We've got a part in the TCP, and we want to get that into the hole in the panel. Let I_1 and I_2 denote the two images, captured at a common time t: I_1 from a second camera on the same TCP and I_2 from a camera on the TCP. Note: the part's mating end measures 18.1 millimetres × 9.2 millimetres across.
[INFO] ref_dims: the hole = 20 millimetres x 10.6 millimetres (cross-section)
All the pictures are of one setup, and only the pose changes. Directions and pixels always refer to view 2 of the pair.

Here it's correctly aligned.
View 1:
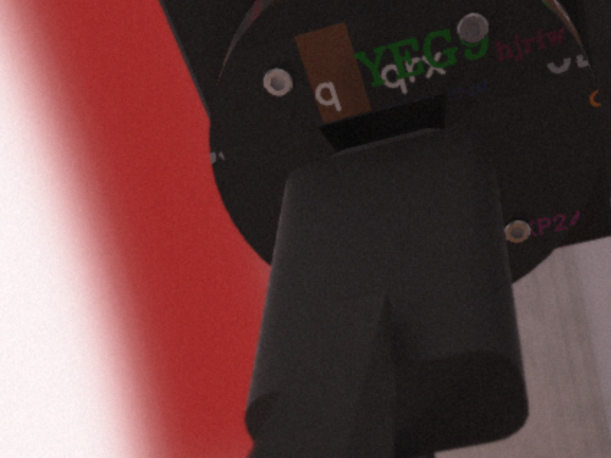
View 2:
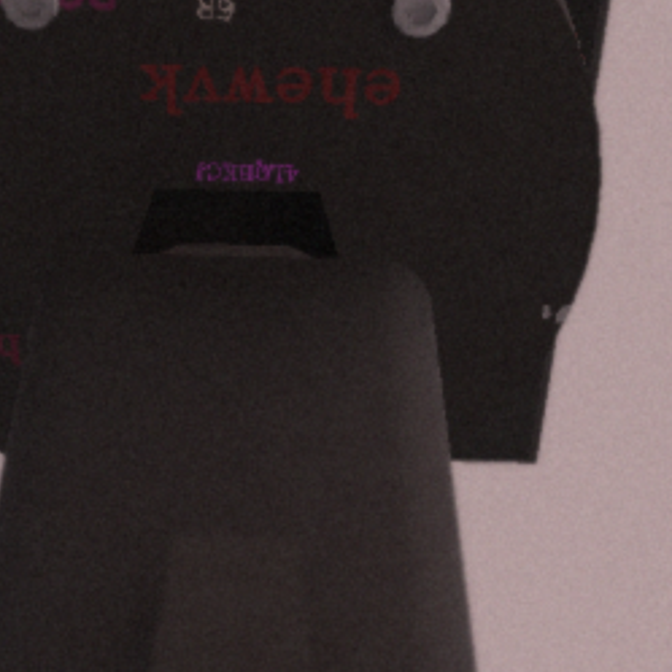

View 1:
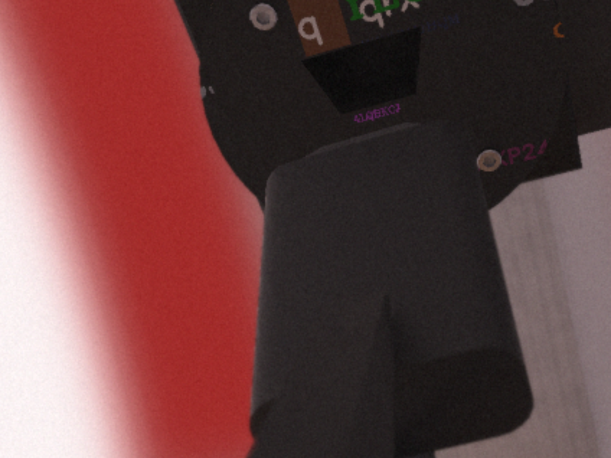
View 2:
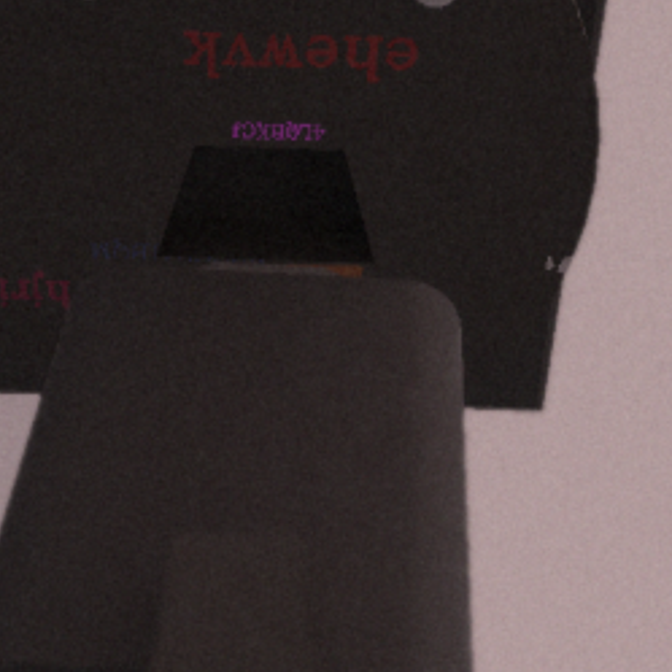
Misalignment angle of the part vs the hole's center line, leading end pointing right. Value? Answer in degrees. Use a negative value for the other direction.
2

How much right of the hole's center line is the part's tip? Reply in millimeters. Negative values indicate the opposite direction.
1

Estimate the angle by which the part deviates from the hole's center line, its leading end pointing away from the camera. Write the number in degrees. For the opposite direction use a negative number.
1

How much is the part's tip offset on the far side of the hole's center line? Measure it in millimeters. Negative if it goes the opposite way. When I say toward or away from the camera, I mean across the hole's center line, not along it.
-2

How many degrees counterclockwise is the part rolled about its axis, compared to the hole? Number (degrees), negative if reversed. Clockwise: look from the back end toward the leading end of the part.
0

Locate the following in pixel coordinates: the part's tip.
(269, 301)

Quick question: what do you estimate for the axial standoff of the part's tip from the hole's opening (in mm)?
22
